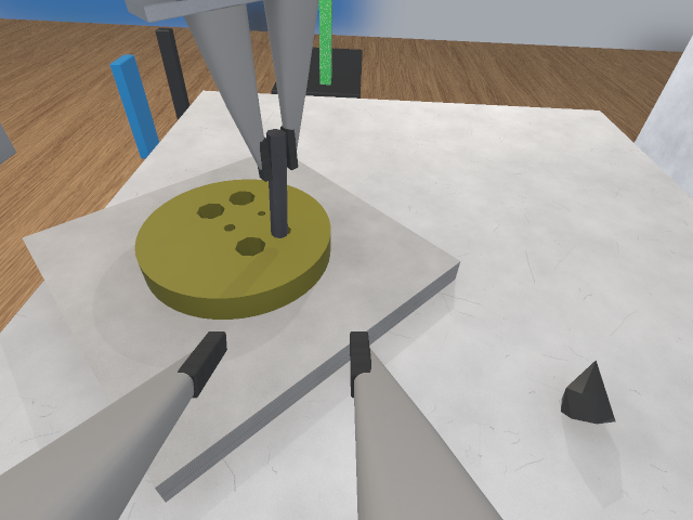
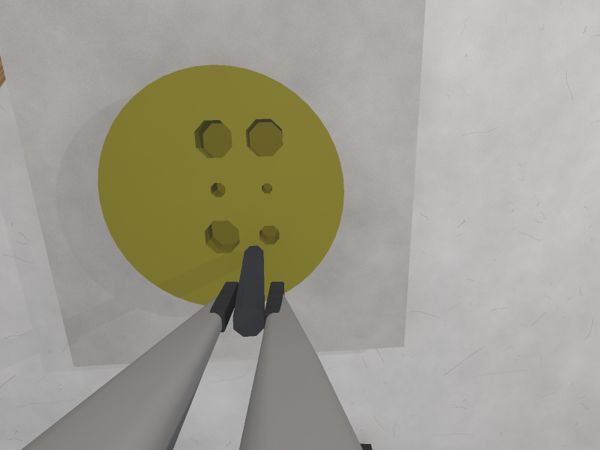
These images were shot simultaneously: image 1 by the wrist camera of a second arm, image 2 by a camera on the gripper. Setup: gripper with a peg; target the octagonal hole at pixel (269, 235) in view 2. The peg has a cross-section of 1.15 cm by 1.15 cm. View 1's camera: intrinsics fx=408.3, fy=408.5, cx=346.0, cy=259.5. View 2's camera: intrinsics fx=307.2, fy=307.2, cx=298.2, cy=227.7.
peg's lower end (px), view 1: (279, 233)
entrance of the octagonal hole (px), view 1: (282, 230)
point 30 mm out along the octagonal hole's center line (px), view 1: (279, 197)
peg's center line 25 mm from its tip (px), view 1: (278, 204)
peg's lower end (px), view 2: (254, 254)
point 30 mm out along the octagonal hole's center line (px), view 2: (267, 250)
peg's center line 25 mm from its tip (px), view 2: (253, 270)
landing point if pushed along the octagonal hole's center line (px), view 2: (255, 250)
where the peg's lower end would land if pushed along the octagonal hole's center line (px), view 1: (280, 241)

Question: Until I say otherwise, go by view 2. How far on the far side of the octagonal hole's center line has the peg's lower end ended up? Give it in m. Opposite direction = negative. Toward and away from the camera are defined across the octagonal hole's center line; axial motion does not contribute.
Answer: 0.0118

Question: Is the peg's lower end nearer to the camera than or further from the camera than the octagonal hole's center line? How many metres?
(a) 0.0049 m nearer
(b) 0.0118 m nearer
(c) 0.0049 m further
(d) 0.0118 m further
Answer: d

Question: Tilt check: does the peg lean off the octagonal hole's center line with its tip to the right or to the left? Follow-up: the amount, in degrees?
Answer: 3 deg left

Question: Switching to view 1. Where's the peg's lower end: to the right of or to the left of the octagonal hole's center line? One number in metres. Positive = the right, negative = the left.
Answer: -0.0027

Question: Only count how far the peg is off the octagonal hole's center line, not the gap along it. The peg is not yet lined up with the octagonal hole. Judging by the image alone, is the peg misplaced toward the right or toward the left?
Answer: Toward the left

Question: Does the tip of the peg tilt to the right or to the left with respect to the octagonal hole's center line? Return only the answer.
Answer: left

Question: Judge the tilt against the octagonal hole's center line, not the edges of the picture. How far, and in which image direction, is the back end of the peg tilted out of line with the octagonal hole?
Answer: 3° to the right
